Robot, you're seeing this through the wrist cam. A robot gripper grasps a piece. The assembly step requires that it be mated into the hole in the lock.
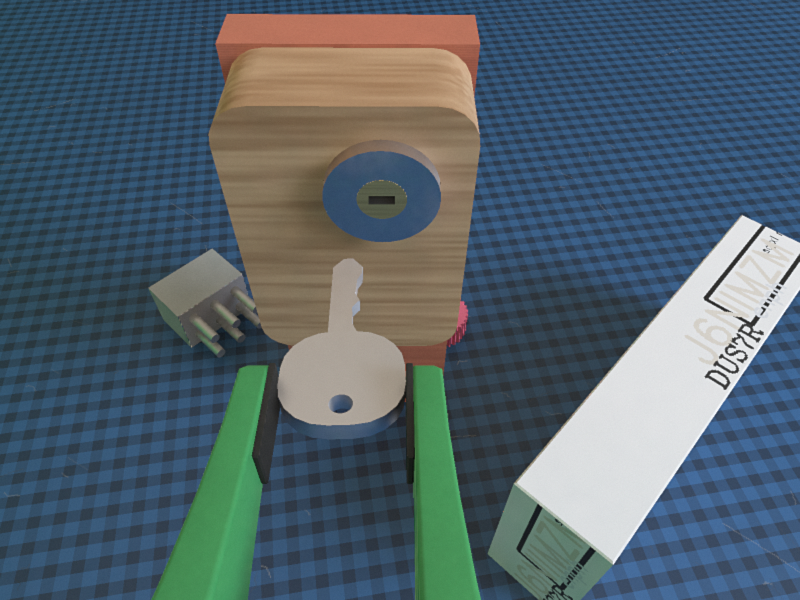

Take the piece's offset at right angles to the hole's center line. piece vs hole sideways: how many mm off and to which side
6.8 mm, left
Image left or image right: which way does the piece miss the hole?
Image left
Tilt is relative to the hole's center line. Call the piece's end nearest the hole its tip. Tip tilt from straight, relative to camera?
10° away from the camera.
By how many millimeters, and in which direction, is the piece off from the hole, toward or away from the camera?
1.6 mm toward the camera
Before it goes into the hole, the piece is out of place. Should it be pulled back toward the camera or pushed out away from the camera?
Pushed out
